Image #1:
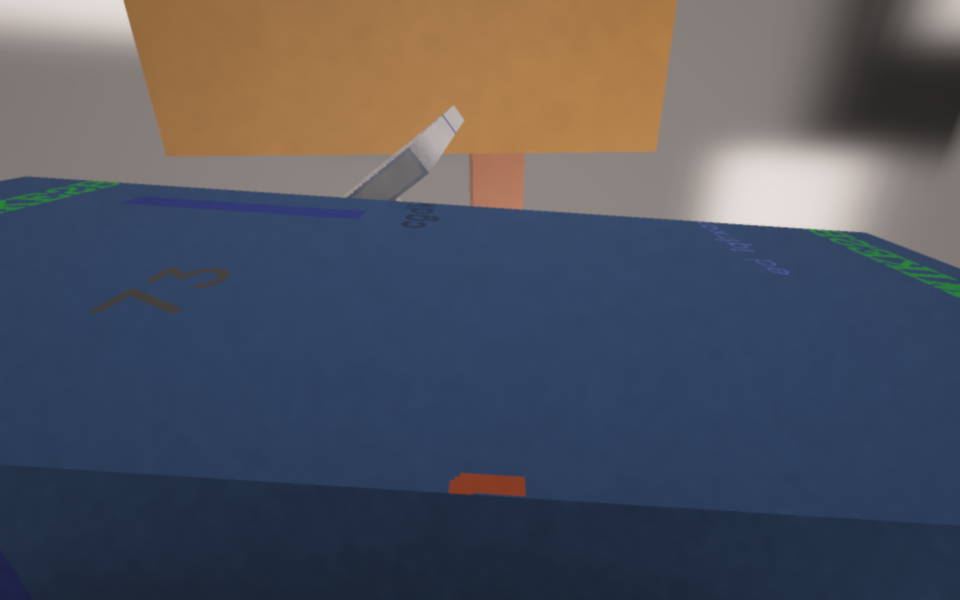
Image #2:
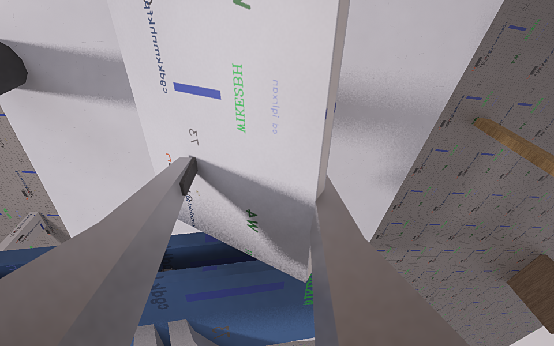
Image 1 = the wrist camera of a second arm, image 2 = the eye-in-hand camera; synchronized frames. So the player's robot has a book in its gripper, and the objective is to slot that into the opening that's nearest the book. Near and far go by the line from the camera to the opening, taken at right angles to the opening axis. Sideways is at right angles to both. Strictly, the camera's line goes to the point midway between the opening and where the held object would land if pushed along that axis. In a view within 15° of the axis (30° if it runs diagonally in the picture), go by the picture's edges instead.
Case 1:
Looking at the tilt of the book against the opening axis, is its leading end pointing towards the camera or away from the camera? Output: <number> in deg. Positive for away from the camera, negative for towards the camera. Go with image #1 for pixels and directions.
3
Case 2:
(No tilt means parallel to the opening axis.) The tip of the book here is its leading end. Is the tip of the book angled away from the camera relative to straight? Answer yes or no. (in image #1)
yes
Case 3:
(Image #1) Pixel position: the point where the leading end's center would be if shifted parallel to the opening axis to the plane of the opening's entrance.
(294, 259)
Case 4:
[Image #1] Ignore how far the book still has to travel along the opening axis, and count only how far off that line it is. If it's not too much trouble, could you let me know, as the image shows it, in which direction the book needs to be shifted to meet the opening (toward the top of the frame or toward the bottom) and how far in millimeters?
Toward the top of the frame, 4 mm
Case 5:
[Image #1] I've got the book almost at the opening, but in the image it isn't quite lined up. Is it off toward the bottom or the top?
bottom
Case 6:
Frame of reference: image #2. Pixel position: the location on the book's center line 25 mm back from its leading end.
(226, 191)
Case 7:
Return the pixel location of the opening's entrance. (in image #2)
(244, 249)
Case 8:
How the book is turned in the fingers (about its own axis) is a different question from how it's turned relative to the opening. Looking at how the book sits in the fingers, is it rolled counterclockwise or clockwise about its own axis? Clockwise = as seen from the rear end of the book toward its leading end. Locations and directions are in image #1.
Clockwise
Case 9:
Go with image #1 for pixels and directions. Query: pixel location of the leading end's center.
(309, 246)
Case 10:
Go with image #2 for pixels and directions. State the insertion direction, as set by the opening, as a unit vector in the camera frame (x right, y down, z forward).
[-0.04, 0.82, 0.57]
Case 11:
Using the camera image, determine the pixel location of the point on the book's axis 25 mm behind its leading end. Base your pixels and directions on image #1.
(340, 216)
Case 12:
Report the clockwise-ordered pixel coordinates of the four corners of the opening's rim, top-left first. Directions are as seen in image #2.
(156, 248), (322, 231), (330, 250), (149, 271)
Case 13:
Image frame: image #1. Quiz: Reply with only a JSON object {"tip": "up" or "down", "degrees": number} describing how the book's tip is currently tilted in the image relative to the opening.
{"tip": "down", "degrees": 2}
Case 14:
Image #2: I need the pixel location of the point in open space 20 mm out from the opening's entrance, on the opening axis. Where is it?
(242, 219)
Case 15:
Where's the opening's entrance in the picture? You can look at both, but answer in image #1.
(271, 256)
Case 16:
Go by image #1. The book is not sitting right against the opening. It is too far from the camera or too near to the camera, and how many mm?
Too near to the camera, by 4 mm.
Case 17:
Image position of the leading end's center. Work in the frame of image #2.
(231, 237)
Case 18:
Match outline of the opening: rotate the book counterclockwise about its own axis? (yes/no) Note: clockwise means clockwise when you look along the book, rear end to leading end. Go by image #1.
Yes
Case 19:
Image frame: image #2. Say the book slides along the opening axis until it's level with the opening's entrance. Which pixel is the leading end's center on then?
(232, 252)
